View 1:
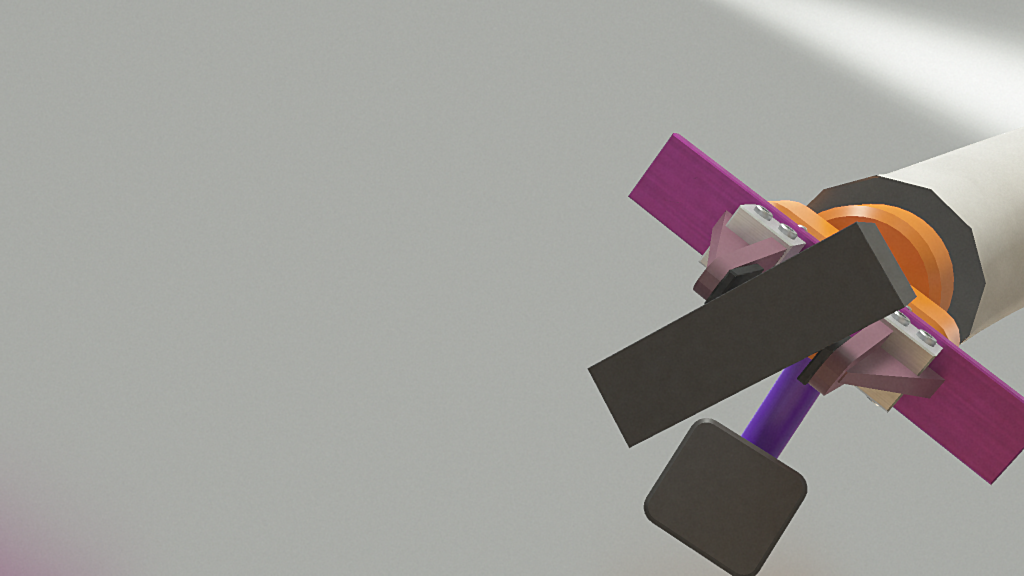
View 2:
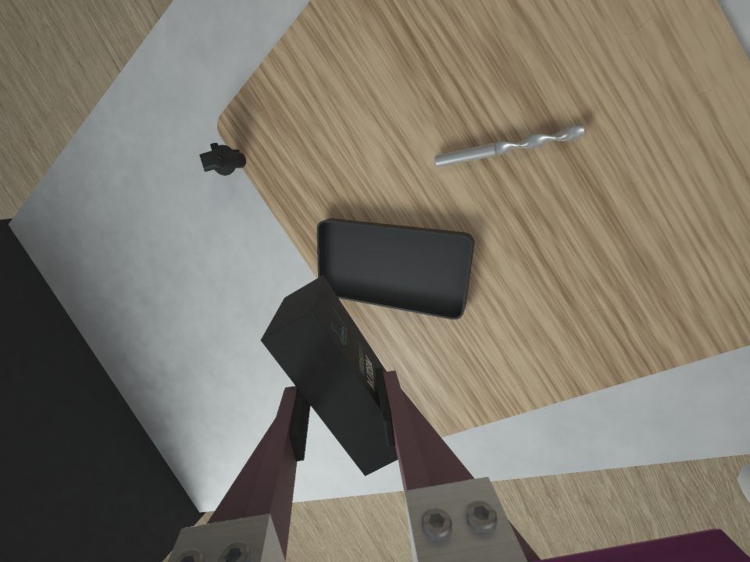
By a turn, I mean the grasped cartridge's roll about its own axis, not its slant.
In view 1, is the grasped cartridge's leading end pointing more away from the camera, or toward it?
toward
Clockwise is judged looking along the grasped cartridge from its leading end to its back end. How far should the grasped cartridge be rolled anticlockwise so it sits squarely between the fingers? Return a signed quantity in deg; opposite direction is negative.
23
